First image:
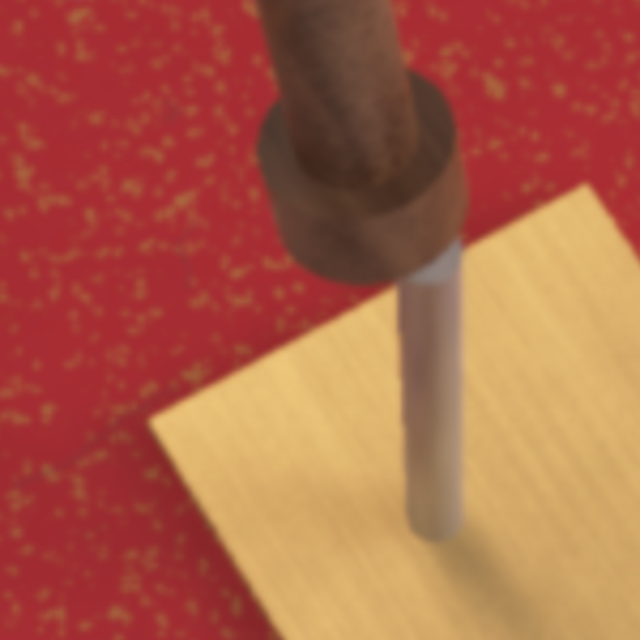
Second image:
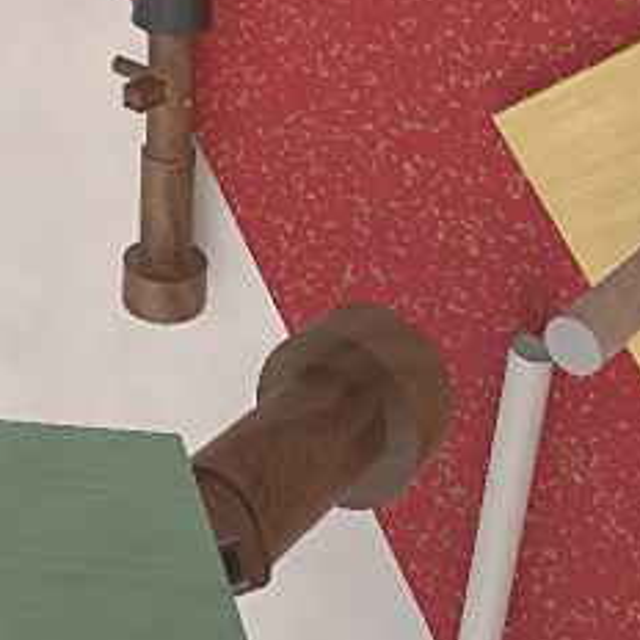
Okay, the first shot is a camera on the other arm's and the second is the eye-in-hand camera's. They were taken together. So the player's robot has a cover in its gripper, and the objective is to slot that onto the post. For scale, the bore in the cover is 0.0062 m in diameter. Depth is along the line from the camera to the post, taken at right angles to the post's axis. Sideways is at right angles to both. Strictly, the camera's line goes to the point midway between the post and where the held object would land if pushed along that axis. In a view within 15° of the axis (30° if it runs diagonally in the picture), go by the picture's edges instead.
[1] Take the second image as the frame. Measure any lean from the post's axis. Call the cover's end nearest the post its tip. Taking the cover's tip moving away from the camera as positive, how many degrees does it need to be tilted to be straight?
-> -12.4°
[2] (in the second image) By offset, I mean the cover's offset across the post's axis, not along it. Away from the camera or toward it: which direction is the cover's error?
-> Away from the camera.
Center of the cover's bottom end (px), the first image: (372, 207)
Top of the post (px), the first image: (428, 253)
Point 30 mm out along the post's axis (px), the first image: (424, 79)
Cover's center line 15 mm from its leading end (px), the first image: (343, 84)
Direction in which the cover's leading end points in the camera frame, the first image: [0.10, 0.47, 0.88]
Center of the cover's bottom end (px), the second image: (375, 385)
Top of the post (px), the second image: (572, 346)
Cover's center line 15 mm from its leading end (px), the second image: (301, 449)
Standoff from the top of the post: 23 mm
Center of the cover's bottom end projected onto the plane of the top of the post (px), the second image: (502, 289)
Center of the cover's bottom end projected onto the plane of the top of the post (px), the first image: (379, 331)
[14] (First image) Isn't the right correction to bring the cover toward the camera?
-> No
